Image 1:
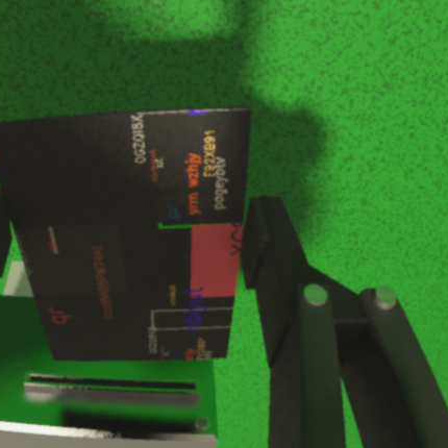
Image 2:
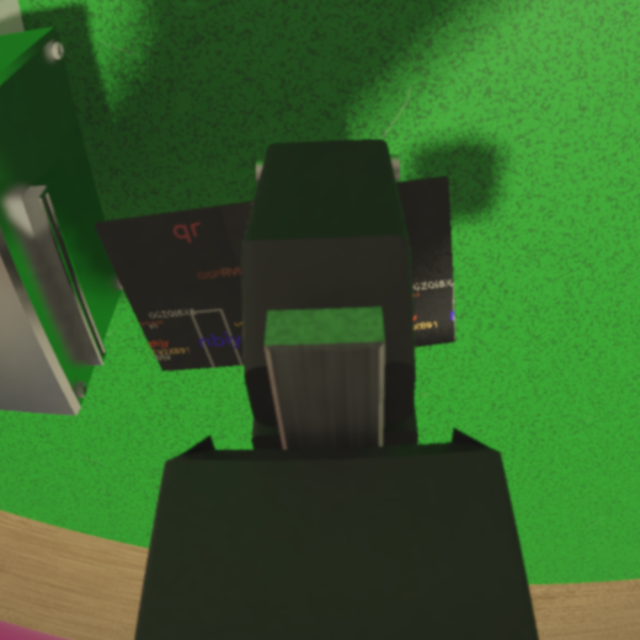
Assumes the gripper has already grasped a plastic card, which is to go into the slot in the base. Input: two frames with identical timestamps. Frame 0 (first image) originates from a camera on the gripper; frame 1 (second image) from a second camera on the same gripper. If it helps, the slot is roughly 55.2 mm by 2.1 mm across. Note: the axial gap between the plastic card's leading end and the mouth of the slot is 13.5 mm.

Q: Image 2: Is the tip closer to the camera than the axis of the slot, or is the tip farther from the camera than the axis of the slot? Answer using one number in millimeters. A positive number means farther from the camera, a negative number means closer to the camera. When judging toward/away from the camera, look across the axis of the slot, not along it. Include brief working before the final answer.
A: Image 2: tip at (130, 304), slot at (76, 284)
Image 1: tip at (139, 360), slot at (112, 383)
Let g be the gap along the axis, d the offset away from image 2's camera, and s the offset downward in image 2
s ≈ 5.5 mm
In image 2 it looks 14.7 mm out along the axis: 0.91 g + 0.42 d - 0.01 s = 14.7
In image 1 it looks 8.1 mm across the axis (right is positive): 0.68 d + 0.74 s = 8.1
Solving: g = 13.5 mm, d = 5.9 mm
Answer: 5.9
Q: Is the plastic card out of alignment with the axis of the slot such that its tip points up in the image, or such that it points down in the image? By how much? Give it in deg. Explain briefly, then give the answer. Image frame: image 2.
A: Tip at (130, 304)
50 mm back along its center line: (311, 285)
If it were straight, that would be at (314, 300)
The difference has a component of 15.4 px up in the image
At about 3.9 px/mm, that's 15.4 / 3.9 = 3.9 mm
Its back end leans asin(3.9 / 50) = 4° that way, so its tip points down in the image
Answer: Down, 4°
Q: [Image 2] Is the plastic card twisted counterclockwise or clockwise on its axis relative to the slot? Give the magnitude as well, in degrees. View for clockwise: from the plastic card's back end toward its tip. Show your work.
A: Across its tip, its midline runs from (96, 227) to (160, 367)
Matched to the slot, that would run from (96, 227) to (160, 367)
So it's rolled about 0°
Answer: 0°
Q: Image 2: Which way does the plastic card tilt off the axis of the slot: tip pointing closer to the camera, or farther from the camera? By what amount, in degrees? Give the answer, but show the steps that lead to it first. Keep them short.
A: If it were straight, the plastic card would be seen about 70° from end-on
It's seen about 66° from end-on
Its back end leans 70 - 66 = 4° closer to the camera, so its tip points farther from the camera
Answer: Farther, 4°
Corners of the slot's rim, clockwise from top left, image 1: (31, 375), (195, 383), (195, 389), (30, 380)
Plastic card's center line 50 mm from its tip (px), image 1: (128, 244)
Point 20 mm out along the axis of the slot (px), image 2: (145, 283)
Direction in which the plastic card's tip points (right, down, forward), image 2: [-0.99, 0.13, 0.06]
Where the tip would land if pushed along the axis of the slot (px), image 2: (85, 304)
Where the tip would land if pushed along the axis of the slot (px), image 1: (137, 382)
